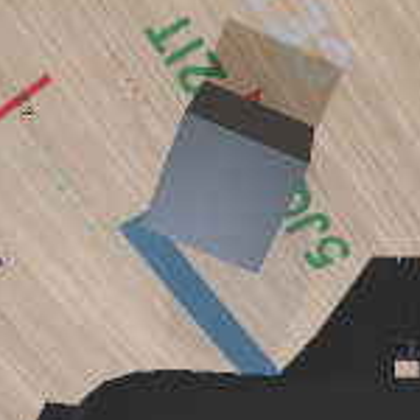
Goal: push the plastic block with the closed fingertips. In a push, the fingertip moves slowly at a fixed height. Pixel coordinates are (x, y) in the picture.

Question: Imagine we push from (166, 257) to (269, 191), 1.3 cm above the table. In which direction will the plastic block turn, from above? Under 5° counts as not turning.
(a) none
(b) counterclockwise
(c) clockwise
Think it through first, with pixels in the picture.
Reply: In the picture, it goes mostly right.
The center of mass is at (229, 176). Projected to the push's height, it's at (231, 172).
The push's line passes below the center of mass.
Pushing right, below the center of mass, turns it counterclockwise.
Answer: b
